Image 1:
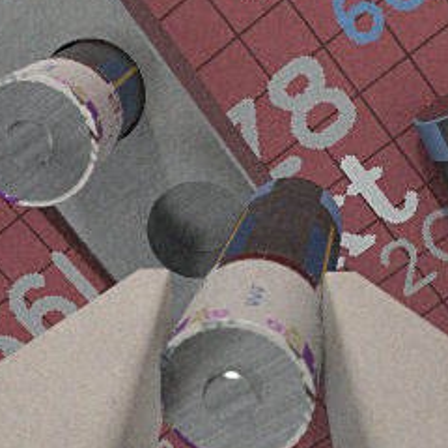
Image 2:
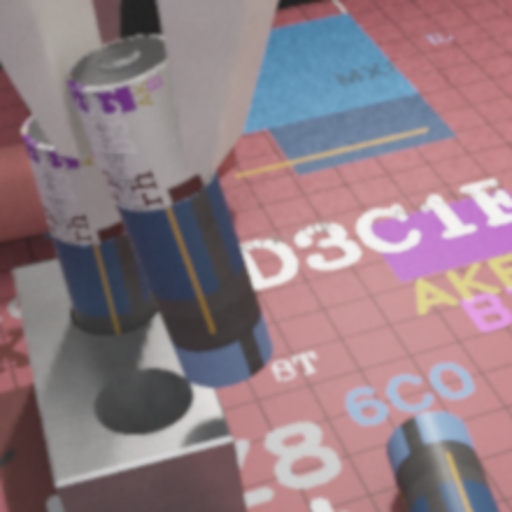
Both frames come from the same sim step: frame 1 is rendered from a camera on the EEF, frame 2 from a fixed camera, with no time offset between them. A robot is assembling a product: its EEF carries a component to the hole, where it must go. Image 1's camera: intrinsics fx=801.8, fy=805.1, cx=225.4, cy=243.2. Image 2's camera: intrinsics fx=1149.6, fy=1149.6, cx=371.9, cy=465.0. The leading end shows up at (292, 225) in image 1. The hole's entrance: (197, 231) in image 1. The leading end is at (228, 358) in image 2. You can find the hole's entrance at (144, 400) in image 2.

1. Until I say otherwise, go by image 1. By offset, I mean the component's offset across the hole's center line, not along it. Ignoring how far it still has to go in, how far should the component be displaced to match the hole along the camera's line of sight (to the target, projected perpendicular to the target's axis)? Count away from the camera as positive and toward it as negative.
+6.0 mm
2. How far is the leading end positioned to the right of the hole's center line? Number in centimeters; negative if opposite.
2.05
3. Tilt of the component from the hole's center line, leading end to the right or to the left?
Right
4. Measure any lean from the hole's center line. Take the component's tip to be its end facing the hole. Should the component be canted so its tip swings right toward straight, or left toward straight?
Left
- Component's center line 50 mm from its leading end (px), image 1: (256, 327)
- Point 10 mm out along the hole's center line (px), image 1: (194, 245)
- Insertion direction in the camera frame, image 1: [0.03, -0.32, 0.95]
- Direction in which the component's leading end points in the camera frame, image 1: [0.19, -0.33, 0.93]
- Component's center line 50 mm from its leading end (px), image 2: (156, 158)
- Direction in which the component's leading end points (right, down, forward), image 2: [0.19, 0.71, 0.68]
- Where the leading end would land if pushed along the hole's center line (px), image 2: (235, 400)
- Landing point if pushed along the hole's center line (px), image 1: (289, 208)
